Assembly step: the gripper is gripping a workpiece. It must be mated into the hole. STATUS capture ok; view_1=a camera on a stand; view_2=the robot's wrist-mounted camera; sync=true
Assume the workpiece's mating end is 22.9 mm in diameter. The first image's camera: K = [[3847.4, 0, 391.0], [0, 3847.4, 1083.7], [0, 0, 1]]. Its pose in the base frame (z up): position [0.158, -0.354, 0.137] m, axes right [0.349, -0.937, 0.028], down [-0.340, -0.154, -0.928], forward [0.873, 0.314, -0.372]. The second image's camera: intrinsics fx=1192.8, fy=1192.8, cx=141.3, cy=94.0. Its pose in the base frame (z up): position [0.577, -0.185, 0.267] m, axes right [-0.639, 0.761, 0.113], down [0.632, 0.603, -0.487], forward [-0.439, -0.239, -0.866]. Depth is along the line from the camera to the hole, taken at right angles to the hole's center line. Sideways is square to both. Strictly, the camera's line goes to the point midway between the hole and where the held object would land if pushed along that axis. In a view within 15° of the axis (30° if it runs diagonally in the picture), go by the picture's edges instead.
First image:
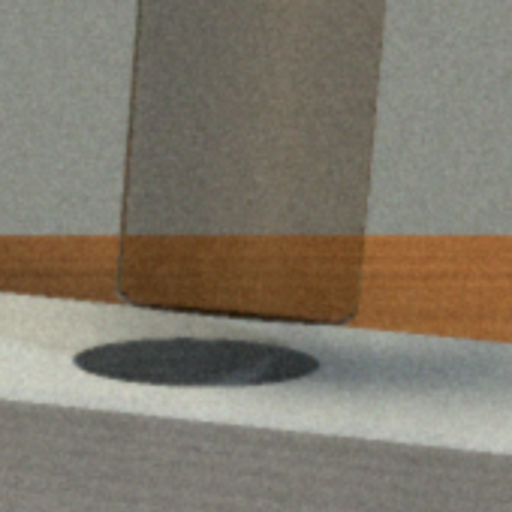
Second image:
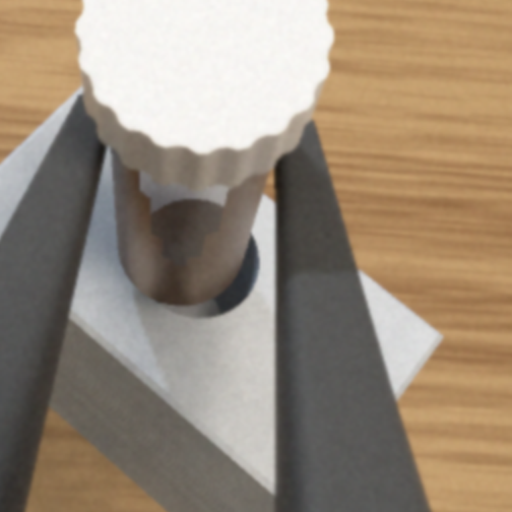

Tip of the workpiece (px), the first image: (235, 314)
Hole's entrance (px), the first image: (196, 362)
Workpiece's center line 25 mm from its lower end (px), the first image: (258, 41)
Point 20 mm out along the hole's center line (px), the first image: (198, 146)
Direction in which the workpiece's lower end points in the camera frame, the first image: [-0.09, 0.97, 0.23]
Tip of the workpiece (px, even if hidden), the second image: (180, 244)
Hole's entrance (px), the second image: (197, 257)
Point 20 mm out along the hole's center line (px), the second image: (215, 213)
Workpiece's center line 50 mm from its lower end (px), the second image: (191, 150)
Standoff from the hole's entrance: 4.4 mm
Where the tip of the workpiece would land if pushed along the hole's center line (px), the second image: (177, 253)
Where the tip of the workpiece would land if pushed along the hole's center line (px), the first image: (234, 361)
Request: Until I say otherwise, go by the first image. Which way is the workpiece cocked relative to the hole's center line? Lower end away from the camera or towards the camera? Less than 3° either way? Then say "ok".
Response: Towards
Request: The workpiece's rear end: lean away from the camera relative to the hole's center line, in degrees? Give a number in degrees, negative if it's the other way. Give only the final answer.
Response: 8
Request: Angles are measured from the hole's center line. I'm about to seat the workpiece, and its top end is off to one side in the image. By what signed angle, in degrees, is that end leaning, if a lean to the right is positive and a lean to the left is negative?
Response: 4°
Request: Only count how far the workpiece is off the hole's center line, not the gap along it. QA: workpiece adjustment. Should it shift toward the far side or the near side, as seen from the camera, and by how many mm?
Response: Near side, 0.6 mm
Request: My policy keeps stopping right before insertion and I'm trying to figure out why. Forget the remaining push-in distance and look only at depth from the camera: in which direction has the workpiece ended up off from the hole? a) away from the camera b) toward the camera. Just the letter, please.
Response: a
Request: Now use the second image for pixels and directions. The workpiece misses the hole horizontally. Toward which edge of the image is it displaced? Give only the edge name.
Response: left
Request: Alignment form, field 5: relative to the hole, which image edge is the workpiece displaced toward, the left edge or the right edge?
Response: Left edge
